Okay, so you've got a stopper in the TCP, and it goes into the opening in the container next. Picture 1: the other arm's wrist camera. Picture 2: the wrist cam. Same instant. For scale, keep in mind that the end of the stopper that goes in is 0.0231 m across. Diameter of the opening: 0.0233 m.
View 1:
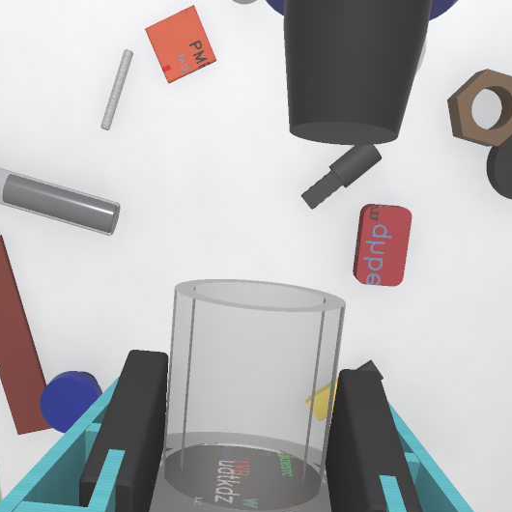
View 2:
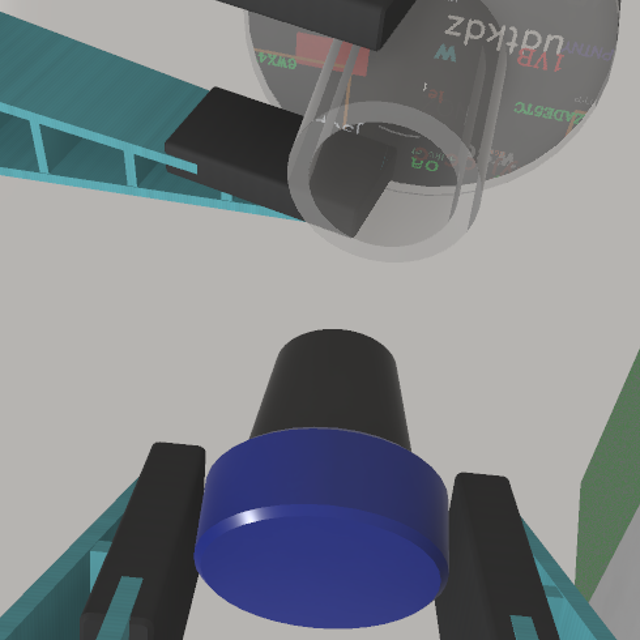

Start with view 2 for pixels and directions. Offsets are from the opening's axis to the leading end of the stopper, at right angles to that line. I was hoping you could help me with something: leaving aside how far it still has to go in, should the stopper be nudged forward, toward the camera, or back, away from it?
forward
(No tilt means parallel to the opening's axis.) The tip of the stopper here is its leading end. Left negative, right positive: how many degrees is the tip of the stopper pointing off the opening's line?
-9°
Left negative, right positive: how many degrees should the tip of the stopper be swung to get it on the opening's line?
9°
